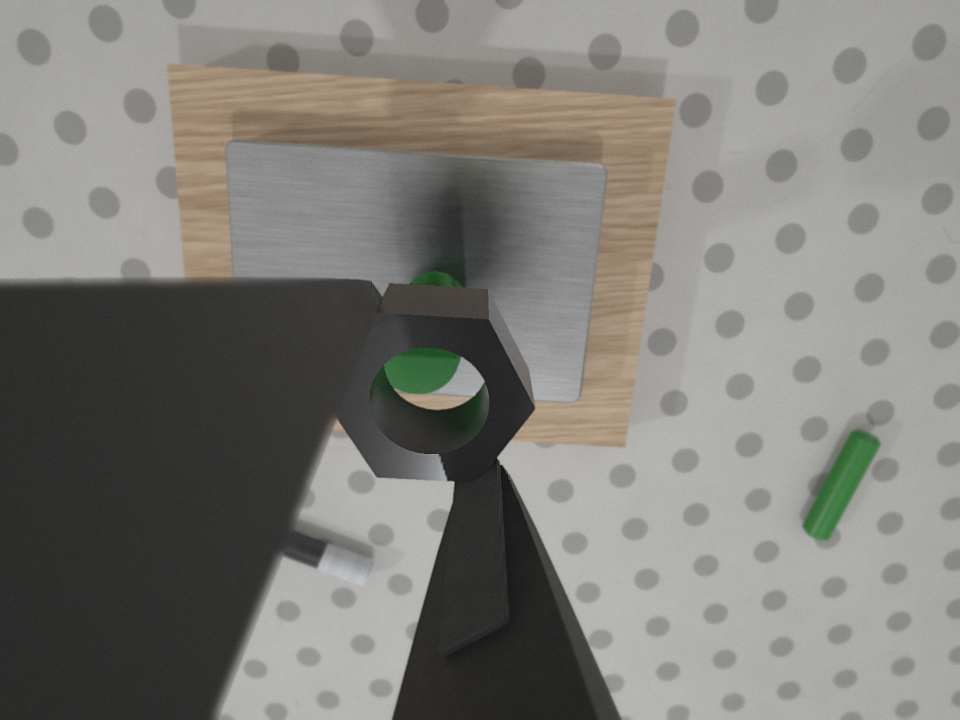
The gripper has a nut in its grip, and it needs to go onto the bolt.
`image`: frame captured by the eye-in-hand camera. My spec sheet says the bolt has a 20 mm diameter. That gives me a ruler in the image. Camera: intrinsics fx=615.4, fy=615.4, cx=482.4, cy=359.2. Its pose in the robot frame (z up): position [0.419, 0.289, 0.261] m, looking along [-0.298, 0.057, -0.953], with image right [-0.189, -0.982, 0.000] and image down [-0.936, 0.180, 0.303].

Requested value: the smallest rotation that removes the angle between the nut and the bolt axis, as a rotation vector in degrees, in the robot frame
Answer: [1, 6, 0]
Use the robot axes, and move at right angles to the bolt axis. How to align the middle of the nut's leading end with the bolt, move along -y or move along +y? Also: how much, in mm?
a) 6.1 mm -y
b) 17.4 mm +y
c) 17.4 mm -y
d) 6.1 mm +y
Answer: d
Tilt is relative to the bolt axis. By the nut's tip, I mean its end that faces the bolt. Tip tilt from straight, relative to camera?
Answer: 5.7° toward the camera.
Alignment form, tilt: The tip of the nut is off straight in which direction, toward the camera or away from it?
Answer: The tip is off straight by 5.7° toward the camera.
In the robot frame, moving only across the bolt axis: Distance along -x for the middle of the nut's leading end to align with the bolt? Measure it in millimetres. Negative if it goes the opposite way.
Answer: 2.2
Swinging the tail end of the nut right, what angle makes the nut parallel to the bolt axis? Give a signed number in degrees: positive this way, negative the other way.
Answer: -1.8
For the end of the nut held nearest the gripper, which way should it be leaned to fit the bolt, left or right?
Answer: left
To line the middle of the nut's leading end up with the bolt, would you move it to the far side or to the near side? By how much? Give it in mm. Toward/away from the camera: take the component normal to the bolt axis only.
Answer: 4.7 mm to the far side
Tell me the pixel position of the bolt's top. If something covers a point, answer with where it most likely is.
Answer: (416, 355)
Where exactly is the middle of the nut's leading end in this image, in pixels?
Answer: (436, 363)
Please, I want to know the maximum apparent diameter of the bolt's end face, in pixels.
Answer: 81
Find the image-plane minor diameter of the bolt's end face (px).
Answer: 76
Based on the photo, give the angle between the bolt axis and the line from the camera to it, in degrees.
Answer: 18.3
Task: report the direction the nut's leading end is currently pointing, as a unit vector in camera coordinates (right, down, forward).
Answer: [0.00, -0.40, 0.92]
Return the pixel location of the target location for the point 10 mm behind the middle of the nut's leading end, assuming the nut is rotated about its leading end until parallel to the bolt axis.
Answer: (432, 380)
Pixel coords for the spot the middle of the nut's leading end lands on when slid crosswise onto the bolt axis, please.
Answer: (408, 378)
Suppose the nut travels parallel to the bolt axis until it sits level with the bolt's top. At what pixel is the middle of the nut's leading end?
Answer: (441, 341)
